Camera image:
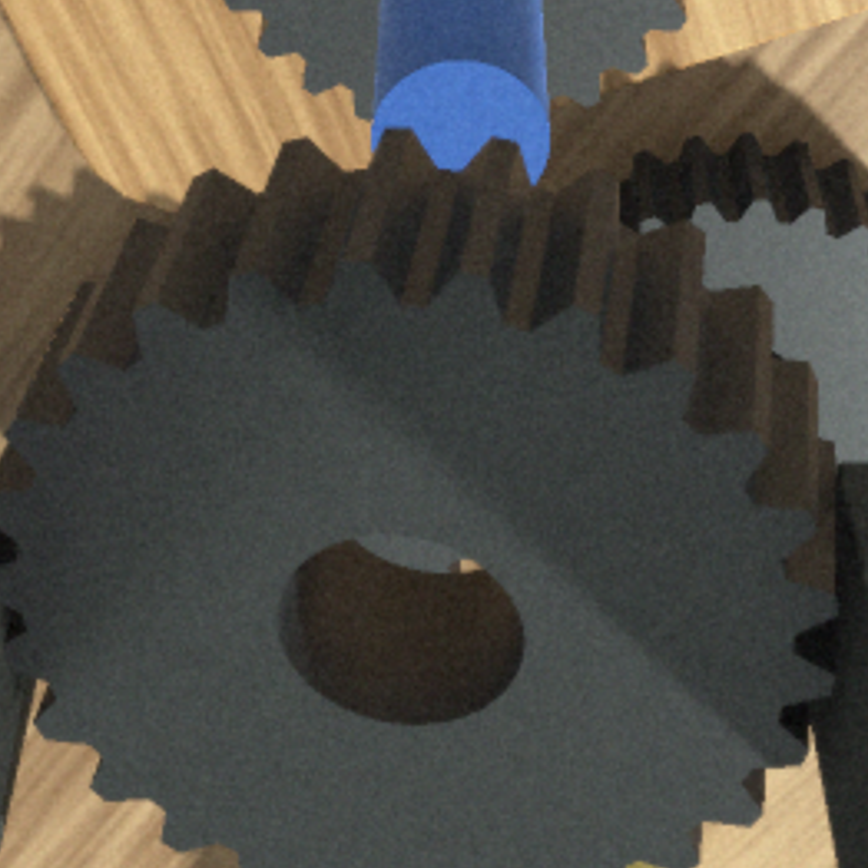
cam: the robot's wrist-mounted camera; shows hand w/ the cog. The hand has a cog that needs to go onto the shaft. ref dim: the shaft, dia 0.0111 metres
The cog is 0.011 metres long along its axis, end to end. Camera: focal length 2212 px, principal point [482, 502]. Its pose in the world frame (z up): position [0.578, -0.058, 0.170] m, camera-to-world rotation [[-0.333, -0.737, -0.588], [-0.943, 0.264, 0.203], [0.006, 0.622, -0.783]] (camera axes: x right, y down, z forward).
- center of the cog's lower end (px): [433, 483]
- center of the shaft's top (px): [460, 141]
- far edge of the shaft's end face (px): [459, 219]
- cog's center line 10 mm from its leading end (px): [404, 614]
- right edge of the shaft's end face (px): [550, 143]
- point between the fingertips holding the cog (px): [416, 572]
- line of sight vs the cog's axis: 38 degrees
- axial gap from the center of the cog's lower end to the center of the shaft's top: 33.4 mm
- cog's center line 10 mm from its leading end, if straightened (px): [431, 616]
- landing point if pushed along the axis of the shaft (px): [439, 150]
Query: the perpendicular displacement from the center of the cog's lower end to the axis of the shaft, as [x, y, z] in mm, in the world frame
[0.2, -1.4, 0.0]
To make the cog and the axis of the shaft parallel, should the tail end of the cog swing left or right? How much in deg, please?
7 degrees right
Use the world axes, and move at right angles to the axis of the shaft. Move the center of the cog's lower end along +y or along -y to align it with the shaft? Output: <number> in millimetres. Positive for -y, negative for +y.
1.4
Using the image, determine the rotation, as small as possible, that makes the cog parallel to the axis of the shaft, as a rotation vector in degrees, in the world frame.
[7, -3, 0]
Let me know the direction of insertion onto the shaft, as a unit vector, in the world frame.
[0.00, 0.00, -1.00]
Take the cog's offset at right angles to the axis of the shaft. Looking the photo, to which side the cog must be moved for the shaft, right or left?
Right
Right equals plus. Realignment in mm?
1.3 mm
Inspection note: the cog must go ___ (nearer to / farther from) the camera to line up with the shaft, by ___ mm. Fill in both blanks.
Nearer to, 0.6 mm
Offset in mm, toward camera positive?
-0.6 mm
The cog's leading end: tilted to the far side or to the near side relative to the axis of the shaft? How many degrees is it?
0 degrees
